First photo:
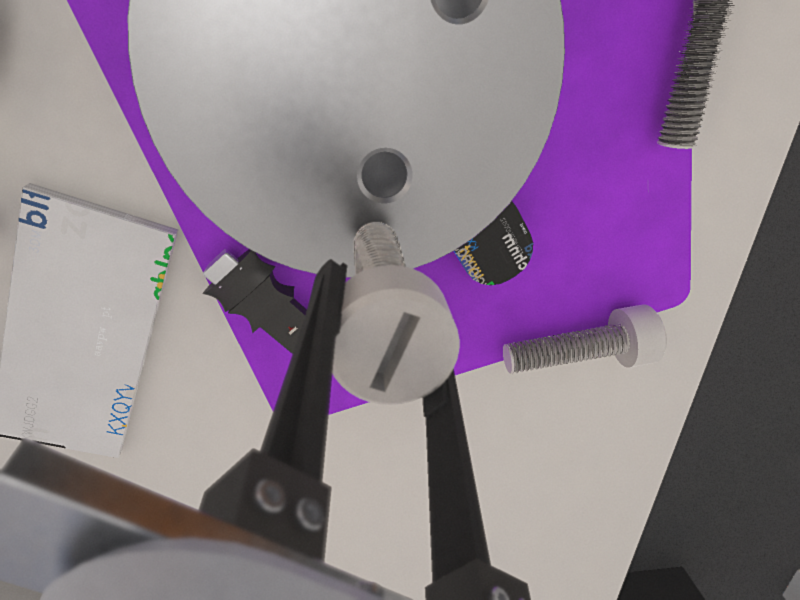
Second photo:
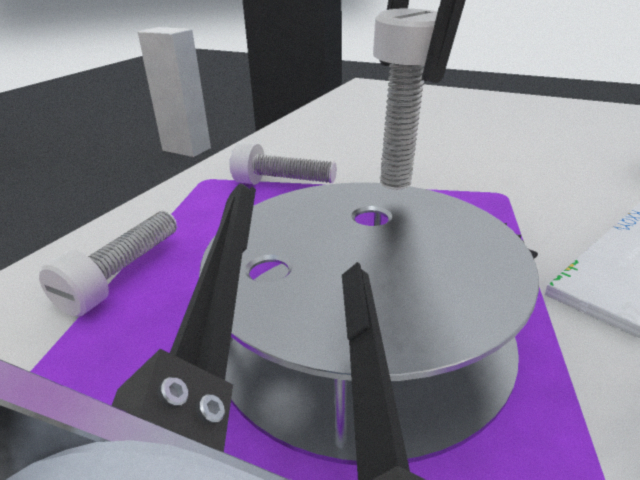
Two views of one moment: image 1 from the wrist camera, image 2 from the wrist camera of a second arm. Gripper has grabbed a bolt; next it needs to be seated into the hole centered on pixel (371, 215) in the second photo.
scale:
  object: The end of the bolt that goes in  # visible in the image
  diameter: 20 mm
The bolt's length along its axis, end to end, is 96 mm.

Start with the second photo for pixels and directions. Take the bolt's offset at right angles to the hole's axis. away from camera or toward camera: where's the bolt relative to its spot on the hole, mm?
away from camera, 23.3 mm
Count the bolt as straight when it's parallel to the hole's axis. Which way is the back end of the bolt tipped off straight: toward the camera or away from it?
The back end is tipped toward the camera.
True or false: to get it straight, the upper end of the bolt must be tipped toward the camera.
False
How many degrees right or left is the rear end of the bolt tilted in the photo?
2° right.
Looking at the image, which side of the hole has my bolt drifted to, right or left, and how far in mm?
Right, 13.3 mm
